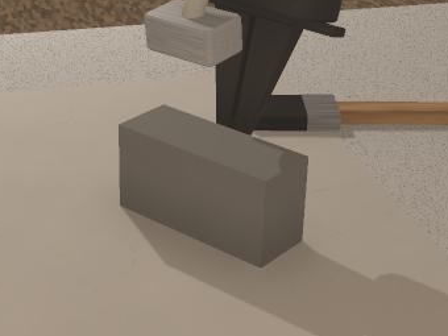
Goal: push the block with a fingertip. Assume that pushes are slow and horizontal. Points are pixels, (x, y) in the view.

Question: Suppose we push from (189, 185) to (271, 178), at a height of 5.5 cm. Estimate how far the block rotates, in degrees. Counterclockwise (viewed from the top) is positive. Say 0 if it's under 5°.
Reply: 13
